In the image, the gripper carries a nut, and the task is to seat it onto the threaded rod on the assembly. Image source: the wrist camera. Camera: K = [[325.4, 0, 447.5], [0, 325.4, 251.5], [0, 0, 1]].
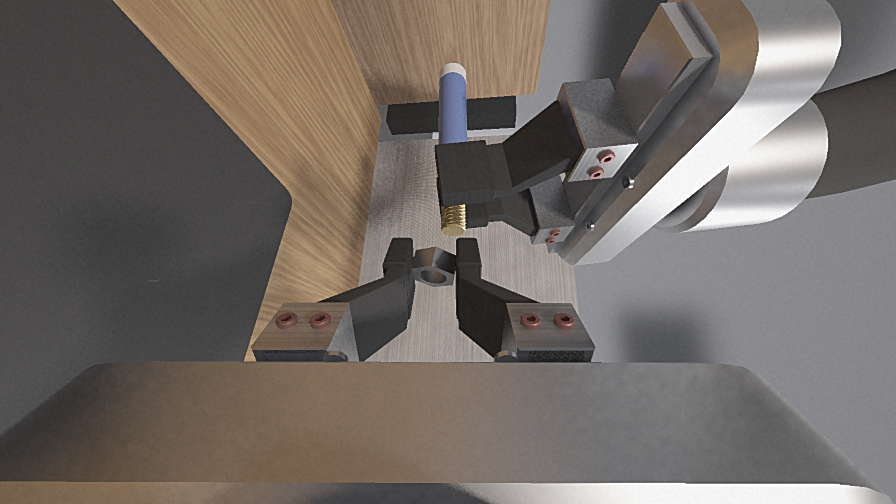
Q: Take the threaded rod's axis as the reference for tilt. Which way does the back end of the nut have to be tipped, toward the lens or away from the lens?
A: Away from the lens

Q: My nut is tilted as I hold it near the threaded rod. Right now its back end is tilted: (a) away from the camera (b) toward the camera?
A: b

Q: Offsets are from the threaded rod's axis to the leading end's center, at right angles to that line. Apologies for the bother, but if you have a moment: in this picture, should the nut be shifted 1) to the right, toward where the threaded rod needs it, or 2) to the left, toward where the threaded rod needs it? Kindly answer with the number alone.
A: 1

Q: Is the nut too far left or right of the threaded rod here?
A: left

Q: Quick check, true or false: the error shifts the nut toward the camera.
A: False

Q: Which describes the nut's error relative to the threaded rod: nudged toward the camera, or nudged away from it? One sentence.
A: It's nudged away from the camera.

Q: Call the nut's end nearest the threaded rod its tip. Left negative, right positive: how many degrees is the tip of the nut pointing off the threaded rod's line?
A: 9°

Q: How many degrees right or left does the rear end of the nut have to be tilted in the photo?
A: 9° right.
